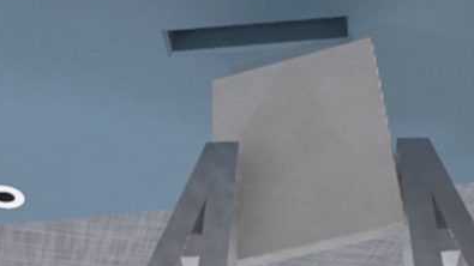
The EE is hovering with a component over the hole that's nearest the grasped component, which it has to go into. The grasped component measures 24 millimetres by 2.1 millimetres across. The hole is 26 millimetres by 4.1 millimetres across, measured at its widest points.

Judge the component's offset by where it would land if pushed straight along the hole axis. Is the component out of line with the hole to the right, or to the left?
right
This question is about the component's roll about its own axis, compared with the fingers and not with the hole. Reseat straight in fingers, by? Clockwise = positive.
+16°
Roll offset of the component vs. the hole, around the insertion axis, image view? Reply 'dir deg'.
ccw 14
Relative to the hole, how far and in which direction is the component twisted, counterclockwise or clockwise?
It's twisted 14° counterclockwise.
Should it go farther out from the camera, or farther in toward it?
Farther in toward the camera, 2.7 mm.
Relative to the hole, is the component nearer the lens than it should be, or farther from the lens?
Farther
